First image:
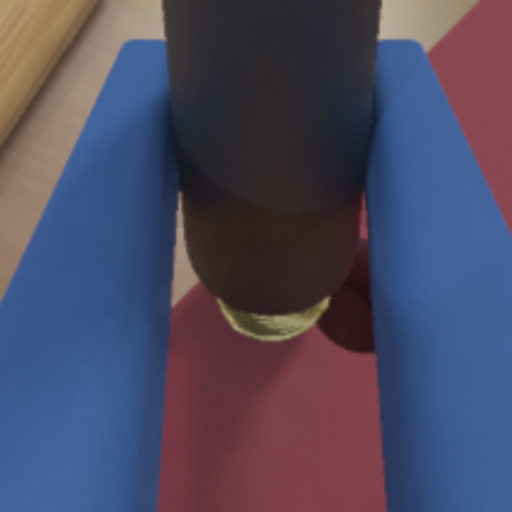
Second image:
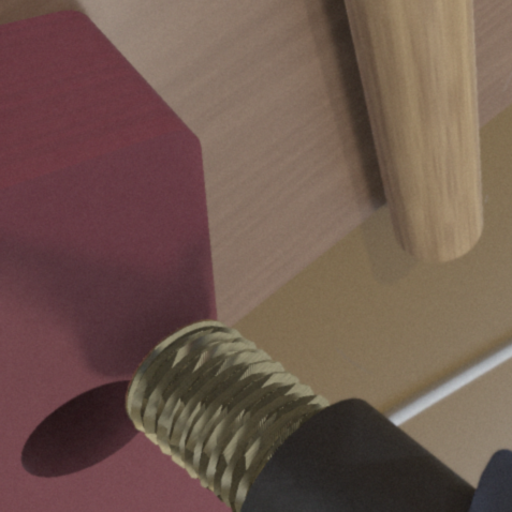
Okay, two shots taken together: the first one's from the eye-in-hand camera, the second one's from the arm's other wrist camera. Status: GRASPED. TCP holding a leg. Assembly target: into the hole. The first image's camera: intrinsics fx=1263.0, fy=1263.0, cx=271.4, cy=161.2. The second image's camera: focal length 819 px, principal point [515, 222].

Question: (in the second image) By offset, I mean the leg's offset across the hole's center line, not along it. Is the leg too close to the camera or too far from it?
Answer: Too close

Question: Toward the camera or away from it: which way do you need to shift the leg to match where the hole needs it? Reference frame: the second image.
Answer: Away

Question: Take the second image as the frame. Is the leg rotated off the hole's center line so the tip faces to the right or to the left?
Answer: left

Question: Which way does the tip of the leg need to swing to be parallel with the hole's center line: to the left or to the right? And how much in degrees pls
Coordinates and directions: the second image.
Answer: right, 10 degrees

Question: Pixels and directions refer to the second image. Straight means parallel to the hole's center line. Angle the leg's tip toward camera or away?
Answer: toward

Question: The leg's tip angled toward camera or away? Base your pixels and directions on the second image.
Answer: away
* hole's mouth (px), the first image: [364, 295]
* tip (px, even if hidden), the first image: [271, 285]
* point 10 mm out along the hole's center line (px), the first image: [385, 276]
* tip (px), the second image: [180, 371]
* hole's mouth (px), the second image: [92, 429]
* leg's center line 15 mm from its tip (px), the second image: [262, 438]
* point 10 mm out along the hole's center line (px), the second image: [130, 487]
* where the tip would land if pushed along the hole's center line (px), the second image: [160, 345]
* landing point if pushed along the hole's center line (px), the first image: [264, 294]

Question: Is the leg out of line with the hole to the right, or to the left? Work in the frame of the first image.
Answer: left

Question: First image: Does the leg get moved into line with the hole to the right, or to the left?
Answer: right
